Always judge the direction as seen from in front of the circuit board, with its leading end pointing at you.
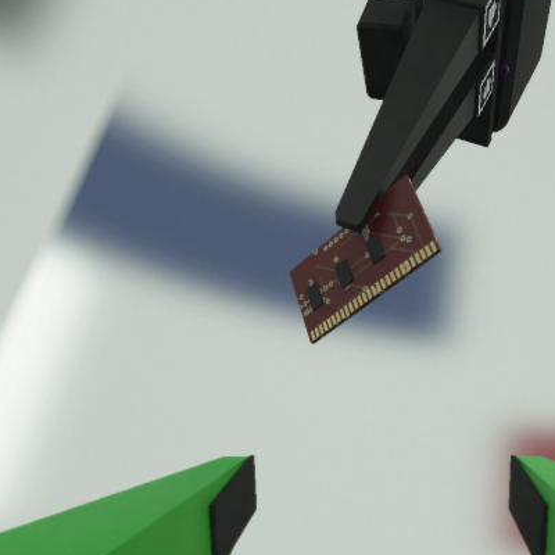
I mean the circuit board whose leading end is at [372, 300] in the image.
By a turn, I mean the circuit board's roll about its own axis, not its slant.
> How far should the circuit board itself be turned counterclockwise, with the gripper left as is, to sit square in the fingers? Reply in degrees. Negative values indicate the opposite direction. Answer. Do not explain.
-31
